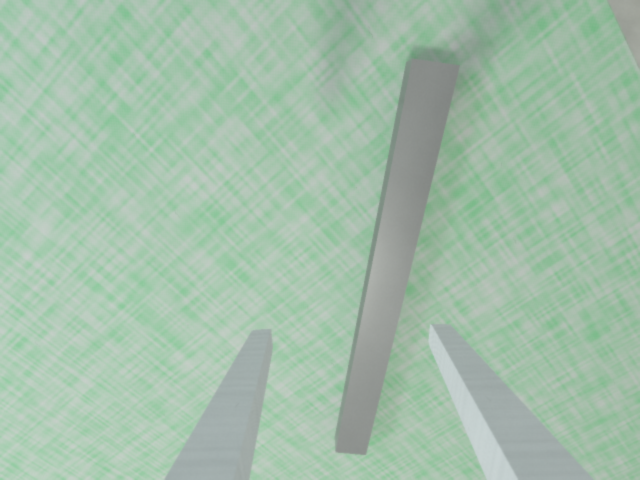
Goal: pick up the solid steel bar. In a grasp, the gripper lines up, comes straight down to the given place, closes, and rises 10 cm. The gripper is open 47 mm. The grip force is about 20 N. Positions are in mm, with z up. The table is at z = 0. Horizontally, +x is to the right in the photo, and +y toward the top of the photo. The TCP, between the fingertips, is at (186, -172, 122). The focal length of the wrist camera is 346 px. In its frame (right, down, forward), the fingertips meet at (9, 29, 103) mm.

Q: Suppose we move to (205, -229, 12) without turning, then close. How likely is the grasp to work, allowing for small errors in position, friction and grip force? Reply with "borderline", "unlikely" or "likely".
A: borderline

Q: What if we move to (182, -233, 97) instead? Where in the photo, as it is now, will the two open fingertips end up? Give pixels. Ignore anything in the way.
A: (276, 421) and (386, 418)

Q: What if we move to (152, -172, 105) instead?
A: (181, 307) and (317, 303)

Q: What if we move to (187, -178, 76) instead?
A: (288, 283) and (398, 280)

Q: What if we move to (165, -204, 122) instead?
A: (214, 416) and (356, 412)
